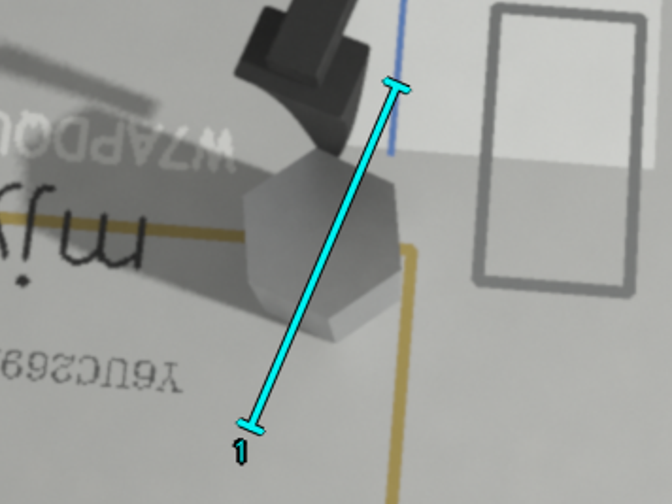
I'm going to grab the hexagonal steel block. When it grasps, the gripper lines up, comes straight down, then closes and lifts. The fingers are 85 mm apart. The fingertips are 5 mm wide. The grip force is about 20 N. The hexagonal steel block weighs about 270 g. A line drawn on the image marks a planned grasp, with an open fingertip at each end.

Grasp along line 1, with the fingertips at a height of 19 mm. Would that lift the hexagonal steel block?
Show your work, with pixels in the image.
Open fingertips: (250, 426) and (396, 85)
Way in: clear.
The fingers overlap it by 20 mm from their tips.
Width at the pads: 32 mm
Once gripped, the pads press on it head-on.
Weight: about 270 g
Center of mass: (326, 251), 0 mm horizontally from the middle of where it's gripped
The pads can hold that.
Answer: Yes
